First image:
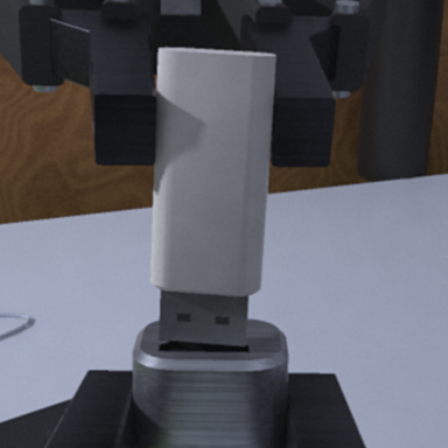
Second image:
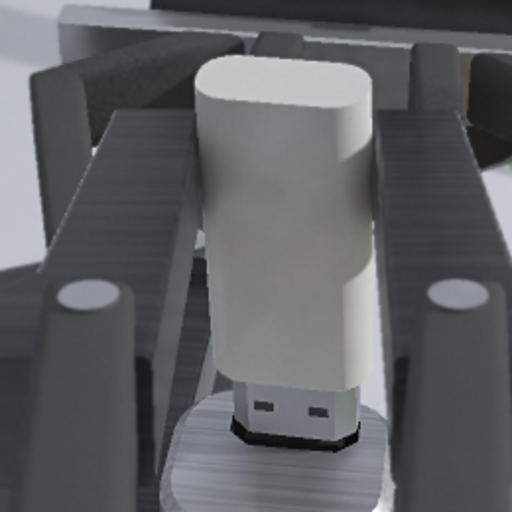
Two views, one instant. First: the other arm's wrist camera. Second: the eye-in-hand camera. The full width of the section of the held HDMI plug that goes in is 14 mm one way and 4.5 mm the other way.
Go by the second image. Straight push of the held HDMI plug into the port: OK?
Not yet. Swing the held HDMI plug's rear end 2° to the right, pivoting on its tip. Turn it 4° anticlockwise, as seen from its rear end. Then push it straight in.
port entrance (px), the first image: (204,346)
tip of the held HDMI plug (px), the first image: (203,339)
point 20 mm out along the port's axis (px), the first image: (204,227)
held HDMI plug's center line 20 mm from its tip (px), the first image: (209,219)
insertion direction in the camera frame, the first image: [-0.01, 0.96, 0.28]
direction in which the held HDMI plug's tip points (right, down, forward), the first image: [-0.05, 0.96, 0.28]
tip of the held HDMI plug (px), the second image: (296,423)
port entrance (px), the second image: (294,432)
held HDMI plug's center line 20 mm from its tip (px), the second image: (290,284)
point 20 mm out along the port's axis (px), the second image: (296,294)
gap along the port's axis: 1.2 mm
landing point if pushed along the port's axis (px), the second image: (295,431)
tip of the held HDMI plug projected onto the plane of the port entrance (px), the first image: (203,346)
